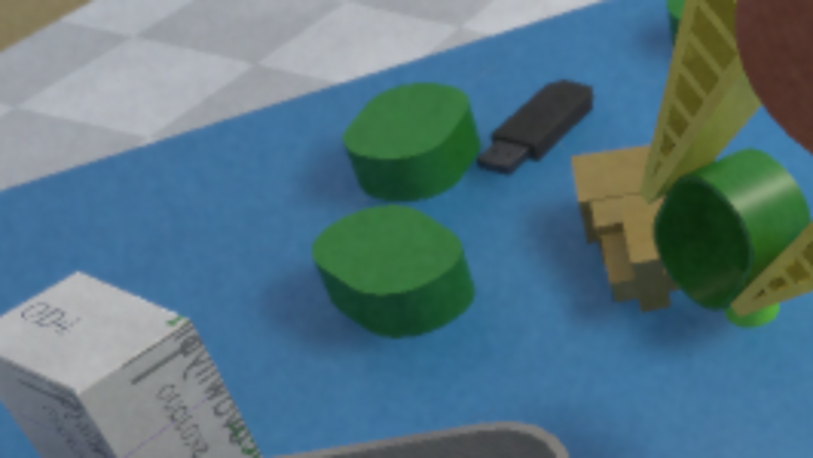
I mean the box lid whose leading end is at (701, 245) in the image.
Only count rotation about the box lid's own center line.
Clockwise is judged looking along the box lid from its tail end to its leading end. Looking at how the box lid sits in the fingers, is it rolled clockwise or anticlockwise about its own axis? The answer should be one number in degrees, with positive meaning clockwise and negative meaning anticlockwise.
+9
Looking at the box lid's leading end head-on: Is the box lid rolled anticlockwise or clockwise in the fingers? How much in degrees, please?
9° anticlockwise
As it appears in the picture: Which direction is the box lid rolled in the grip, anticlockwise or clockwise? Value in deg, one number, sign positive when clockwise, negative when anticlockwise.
-9
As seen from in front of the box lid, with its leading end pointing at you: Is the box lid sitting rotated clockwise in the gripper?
No
